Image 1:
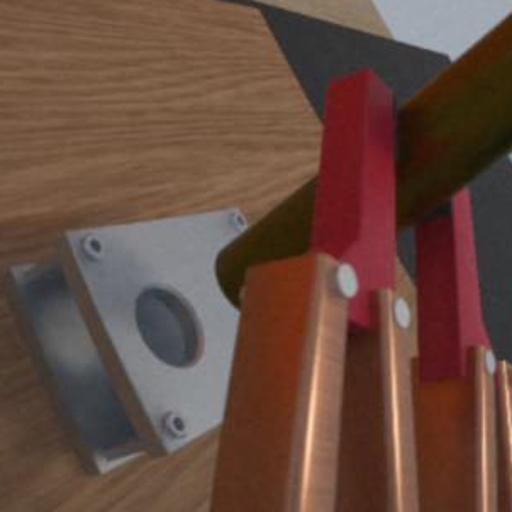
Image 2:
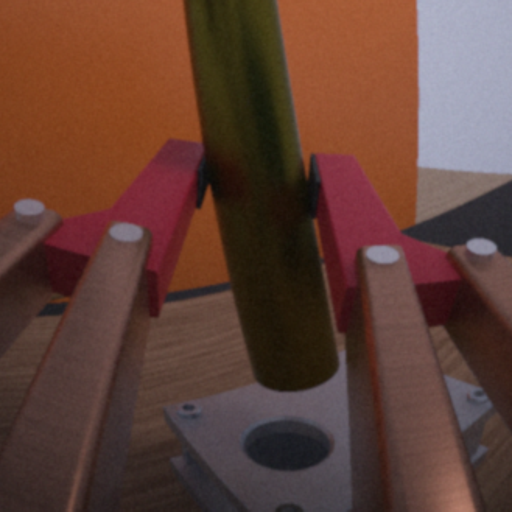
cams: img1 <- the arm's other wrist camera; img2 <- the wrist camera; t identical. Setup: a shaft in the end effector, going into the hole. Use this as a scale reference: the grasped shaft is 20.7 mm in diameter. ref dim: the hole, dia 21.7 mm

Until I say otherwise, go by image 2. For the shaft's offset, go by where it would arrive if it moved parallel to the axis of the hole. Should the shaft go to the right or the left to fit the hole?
It should go to the left.
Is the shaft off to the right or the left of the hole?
It's off to the right.
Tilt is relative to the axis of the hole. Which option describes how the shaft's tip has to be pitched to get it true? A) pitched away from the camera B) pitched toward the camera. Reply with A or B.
B
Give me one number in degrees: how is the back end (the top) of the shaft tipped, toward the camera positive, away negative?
+2°
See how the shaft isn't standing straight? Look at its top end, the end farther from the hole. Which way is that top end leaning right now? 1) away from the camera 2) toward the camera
2
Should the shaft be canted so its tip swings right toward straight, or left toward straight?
Left
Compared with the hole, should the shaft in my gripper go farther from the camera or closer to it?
It should go closer to the camera.
